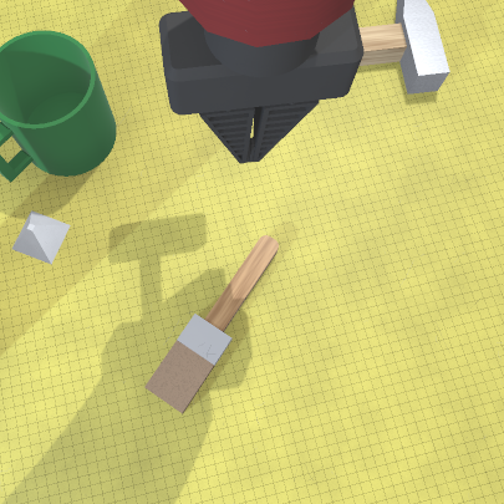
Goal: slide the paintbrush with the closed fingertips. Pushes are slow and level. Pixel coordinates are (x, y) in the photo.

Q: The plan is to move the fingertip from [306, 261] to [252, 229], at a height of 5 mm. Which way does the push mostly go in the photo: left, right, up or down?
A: left

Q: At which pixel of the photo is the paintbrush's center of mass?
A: [212, 328]

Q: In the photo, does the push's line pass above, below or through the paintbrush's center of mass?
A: Above it

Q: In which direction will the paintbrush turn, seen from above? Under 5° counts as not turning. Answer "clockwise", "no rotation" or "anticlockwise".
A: anticlockwise
